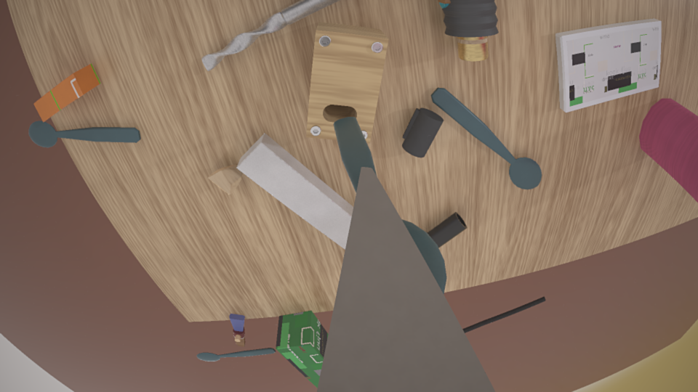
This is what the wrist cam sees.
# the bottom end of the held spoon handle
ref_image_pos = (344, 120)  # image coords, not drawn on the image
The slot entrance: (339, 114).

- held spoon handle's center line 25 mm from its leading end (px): (349, 136)
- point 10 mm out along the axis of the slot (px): (340, 121)
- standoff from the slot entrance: 7.3 mm

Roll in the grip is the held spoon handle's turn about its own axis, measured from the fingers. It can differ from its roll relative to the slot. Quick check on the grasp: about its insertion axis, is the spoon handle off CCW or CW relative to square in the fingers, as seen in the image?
CCW

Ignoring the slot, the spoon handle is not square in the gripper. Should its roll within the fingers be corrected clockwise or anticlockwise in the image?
Clockwise

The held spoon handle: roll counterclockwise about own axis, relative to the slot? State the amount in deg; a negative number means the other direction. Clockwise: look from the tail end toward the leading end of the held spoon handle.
21

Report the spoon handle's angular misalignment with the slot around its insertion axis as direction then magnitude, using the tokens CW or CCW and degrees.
CCW 21

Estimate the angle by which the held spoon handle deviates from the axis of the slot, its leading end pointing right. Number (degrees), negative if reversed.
-5

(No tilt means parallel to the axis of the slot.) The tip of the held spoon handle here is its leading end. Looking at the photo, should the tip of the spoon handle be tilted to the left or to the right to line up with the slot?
To the right.

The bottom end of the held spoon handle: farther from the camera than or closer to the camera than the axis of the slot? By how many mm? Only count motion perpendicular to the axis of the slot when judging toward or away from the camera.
0.8 mm farther

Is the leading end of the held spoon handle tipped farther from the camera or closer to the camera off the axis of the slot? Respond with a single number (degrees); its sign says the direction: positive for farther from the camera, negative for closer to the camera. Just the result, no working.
4

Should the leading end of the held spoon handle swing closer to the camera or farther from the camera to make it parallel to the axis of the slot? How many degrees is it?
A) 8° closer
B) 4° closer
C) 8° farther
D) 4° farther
B

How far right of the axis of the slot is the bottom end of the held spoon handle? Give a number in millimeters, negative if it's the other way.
2.3

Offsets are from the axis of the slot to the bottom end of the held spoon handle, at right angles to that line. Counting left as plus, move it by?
2.3 mm
